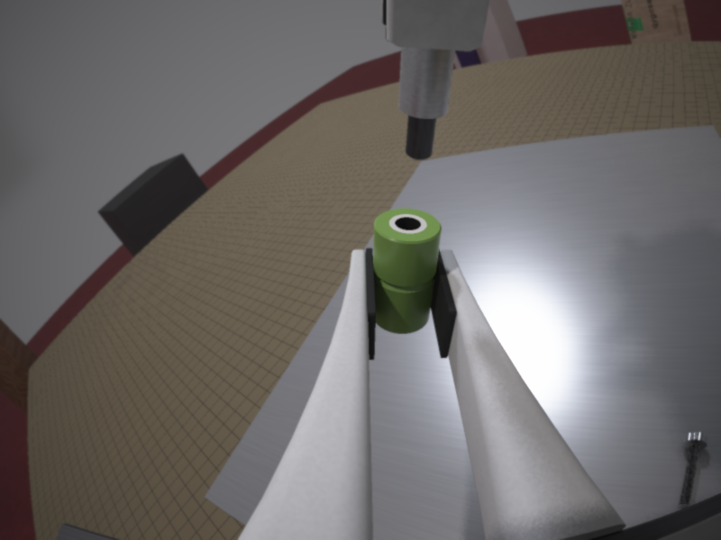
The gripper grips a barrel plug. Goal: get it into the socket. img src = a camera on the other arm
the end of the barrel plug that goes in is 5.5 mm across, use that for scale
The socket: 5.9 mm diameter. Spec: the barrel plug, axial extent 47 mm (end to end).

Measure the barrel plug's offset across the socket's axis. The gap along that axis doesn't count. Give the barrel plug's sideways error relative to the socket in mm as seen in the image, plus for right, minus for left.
+1 mm

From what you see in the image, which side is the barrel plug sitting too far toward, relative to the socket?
The right

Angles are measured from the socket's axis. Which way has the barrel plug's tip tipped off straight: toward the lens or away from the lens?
Away from the lens, by 11°.

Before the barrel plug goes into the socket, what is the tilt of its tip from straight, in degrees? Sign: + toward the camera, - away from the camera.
-11°

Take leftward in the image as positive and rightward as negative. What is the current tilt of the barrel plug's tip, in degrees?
2°

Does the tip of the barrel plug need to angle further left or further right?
Further right
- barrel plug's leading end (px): (418, 155)
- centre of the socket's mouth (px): (407, 223)
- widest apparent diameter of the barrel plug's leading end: 19 px
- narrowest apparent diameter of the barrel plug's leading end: 10 px
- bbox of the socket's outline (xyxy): [394, 217, 421, 230]
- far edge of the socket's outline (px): (408, 217)
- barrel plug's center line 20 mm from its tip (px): (427, 64)
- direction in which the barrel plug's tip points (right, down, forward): [0.00, 0.66, 0.75]
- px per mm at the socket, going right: 4.5
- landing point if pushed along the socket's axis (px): (413, 223)
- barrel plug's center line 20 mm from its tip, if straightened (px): (424, 59)
